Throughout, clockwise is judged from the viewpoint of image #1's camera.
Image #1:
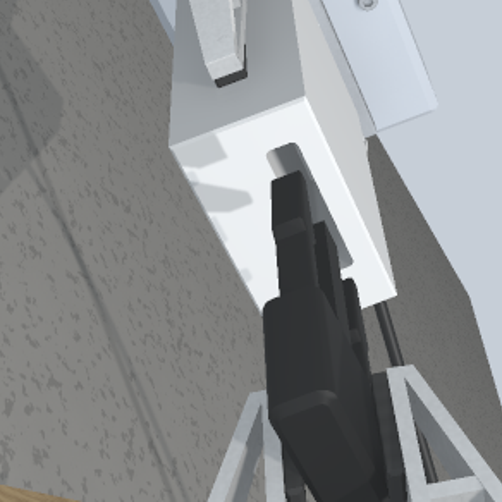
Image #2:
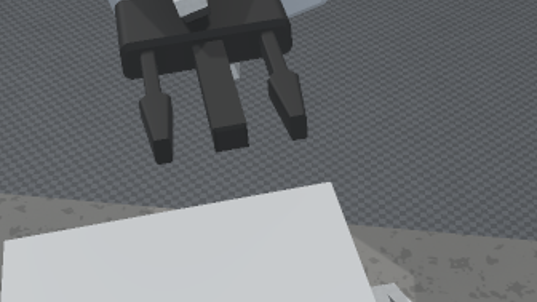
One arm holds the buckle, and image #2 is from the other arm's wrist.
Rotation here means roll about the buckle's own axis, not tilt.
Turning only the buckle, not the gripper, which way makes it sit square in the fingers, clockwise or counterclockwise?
clockwise
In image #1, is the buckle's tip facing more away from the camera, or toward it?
away
